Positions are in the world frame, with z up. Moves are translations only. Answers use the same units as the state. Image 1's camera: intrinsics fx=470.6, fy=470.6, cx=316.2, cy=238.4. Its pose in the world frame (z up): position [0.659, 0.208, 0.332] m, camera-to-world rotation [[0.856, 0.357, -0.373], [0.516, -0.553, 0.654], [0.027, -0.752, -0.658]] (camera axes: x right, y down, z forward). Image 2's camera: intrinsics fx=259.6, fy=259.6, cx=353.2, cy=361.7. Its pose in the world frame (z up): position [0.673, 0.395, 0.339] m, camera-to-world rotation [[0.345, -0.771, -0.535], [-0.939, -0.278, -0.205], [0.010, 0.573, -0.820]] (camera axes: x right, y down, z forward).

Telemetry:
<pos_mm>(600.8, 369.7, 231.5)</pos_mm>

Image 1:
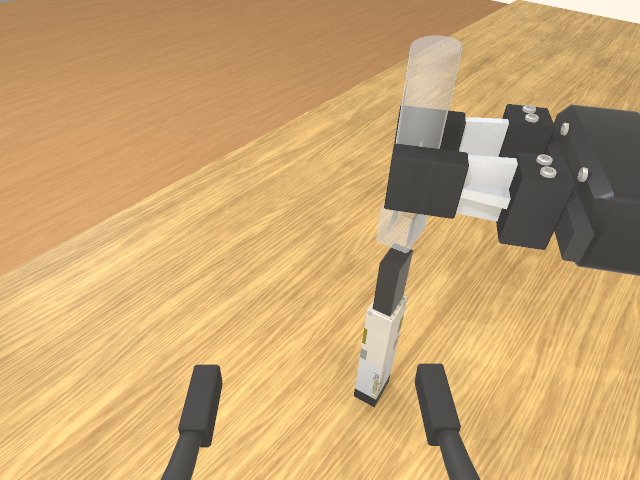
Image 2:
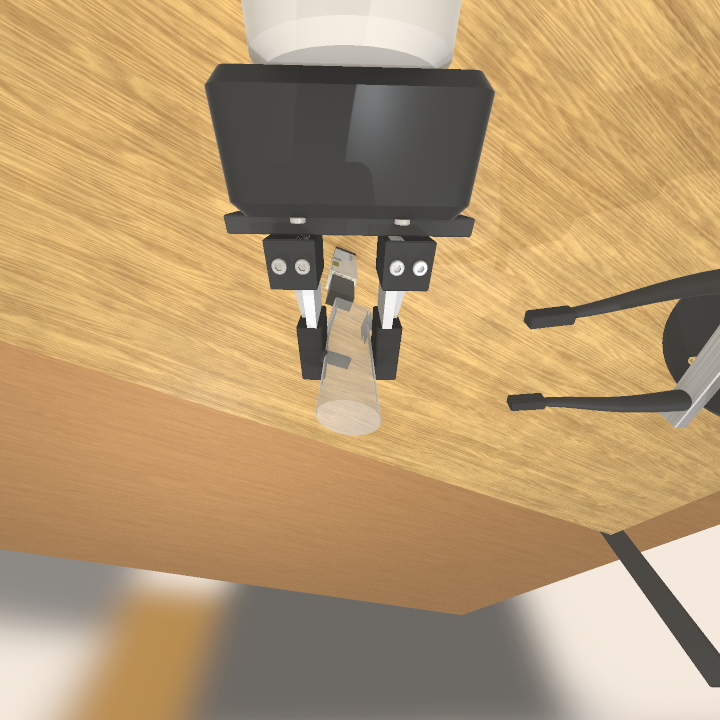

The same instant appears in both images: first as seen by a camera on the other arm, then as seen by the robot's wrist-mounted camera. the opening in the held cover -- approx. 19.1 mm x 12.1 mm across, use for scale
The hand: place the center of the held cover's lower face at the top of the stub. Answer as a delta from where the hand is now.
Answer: (-1.9, 6.6, -20.5)
